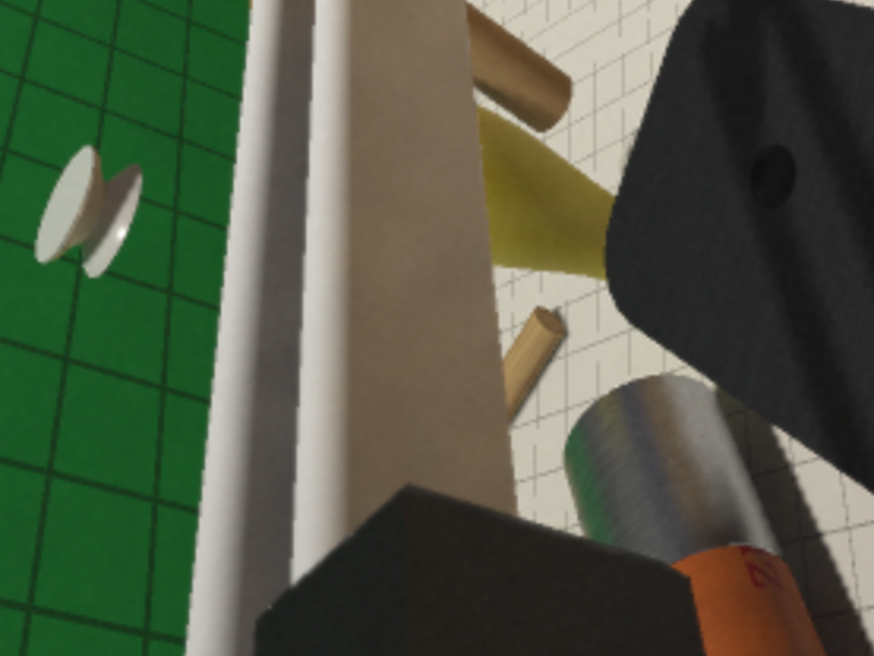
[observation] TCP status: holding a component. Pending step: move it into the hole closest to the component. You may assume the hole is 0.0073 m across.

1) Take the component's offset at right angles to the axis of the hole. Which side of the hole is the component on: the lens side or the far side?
the far side

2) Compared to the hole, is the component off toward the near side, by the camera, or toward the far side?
Toward the far side, 2 mm.

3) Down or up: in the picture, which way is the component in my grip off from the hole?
down

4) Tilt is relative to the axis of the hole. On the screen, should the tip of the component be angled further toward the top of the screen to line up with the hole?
Yes
